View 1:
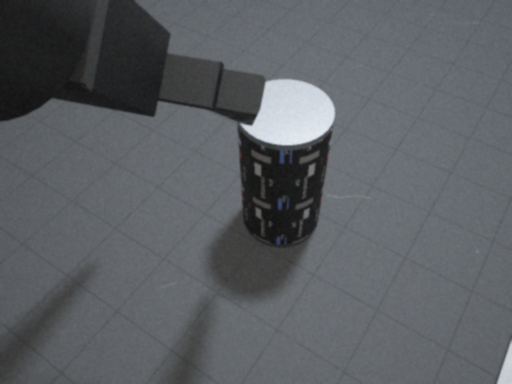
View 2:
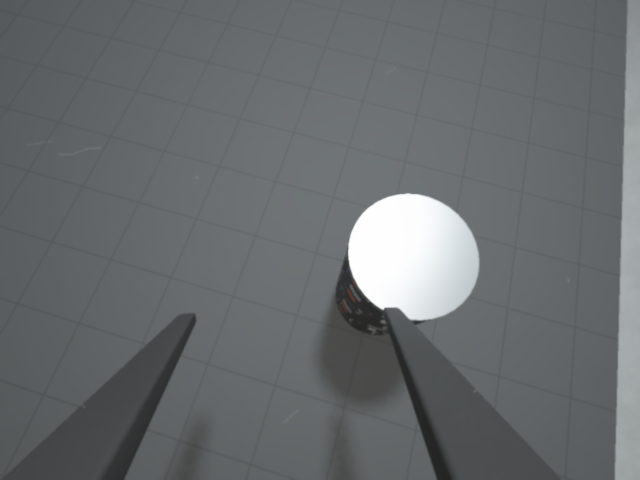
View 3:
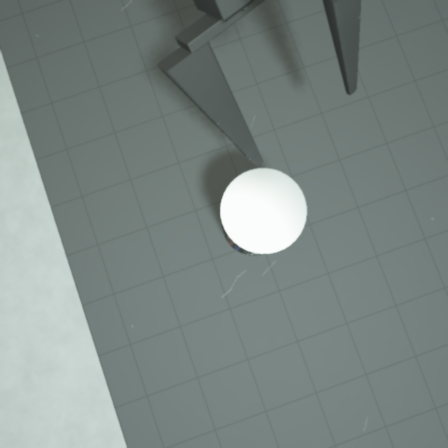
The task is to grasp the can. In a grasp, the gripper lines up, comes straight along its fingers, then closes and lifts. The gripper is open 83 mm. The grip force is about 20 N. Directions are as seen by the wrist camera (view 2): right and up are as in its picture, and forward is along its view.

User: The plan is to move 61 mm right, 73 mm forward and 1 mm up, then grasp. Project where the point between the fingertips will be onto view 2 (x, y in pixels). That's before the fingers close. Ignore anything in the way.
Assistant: [393, 289]

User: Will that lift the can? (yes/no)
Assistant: yes

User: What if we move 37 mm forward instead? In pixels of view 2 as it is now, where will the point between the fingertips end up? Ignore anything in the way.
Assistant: [295, 300]

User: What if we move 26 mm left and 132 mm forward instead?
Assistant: [271, 280]

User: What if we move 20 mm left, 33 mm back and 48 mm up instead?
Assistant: [225, 198]

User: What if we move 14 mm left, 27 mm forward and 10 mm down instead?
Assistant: [267, 323]

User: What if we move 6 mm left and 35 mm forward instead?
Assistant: [284, 300]

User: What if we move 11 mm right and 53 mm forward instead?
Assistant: [315, 295]

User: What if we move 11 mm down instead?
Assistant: [290, 338]

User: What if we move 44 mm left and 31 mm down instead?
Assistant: [192, 382]
